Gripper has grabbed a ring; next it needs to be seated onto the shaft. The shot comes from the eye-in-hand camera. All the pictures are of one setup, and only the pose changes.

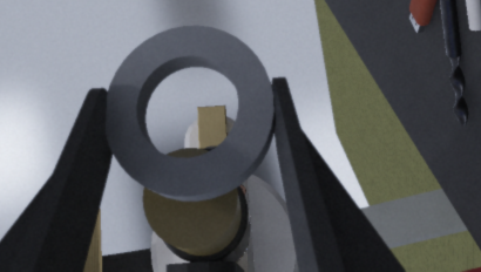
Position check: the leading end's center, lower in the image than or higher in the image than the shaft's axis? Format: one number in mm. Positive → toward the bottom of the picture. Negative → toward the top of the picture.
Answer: -15
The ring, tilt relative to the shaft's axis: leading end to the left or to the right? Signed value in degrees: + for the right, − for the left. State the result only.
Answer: 6
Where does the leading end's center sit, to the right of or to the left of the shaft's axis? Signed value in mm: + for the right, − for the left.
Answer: 2
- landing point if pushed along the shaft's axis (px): (197, 124)

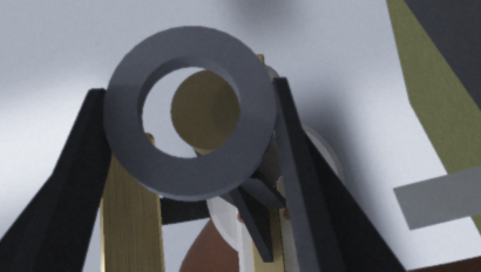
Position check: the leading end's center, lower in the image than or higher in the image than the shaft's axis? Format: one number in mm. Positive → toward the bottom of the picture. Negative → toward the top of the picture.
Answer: 6
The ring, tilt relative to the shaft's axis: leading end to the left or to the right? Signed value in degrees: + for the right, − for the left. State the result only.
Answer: -9
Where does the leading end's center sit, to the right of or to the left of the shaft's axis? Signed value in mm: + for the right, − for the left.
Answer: 0
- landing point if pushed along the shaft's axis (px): (210, 133)

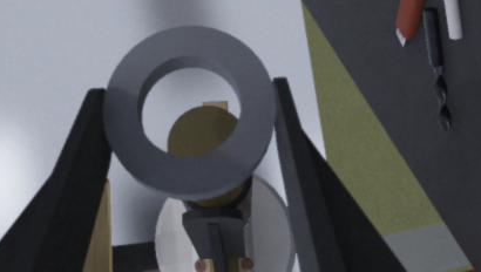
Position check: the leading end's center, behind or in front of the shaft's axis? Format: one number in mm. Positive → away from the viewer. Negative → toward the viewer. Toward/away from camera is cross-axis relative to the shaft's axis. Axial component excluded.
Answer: -1
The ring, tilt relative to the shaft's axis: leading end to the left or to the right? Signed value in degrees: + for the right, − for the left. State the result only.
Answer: 0
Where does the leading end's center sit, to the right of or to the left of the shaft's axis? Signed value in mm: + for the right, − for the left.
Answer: -2
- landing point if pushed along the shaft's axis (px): (200, 148)

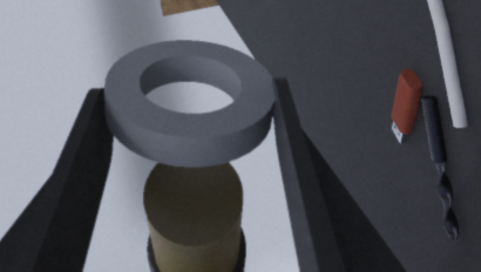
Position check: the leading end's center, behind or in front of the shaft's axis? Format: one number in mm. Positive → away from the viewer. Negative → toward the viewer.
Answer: 15
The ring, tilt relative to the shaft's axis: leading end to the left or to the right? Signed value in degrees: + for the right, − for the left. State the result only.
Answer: -5
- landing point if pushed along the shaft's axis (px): (190, 129)

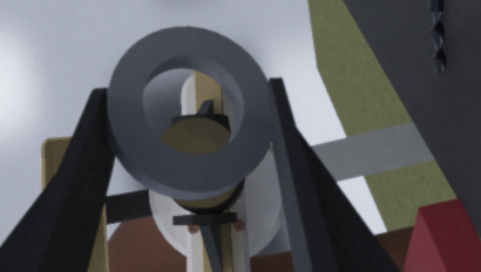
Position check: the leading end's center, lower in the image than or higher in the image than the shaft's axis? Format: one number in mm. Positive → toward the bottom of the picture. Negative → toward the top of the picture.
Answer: -8
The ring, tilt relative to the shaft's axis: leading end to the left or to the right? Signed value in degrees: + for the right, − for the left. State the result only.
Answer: -18
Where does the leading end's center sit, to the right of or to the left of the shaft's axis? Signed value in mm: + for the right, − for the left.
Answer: -1
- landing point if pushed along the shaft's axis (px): (192, 125)

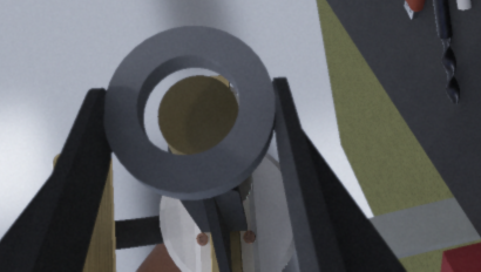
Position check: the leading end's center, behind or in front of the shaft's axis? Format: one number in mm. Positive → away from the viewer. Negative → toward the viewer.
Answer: -6
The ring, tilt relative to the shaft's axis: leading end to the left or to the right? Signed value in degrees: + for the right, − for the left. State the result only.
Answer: 1
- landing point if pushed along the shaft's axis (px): (200, 137)

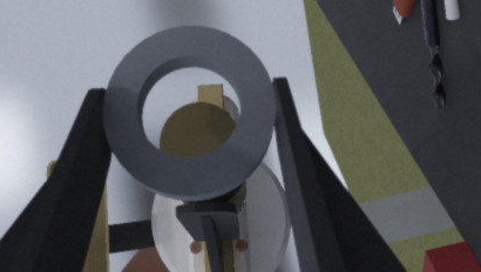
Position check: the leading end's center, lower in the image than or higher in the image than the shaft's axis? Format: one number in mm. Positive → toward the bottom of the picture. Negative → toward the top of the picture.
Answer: 0
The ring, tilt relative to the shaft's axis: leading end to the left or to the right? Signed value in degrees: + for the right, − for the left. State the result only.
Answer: 0
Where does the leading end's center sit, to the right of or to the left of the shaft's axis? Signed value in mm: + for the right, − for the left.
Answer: 0
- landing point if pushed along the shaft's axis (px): (199, 141)

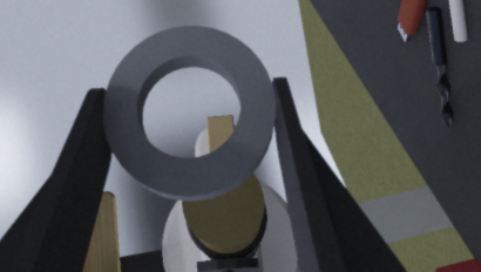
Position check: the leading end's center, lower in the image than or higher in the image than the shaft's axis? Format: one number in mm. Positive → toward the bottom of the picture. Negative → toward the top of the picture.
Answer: -14
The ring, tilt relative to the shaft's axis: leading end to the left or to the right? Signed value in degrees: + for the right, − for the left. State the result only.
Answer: 1
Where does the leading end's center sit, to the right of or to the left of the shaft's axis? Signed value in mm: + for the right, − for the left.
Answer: -5
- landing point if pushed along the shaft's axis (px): (200, 145)
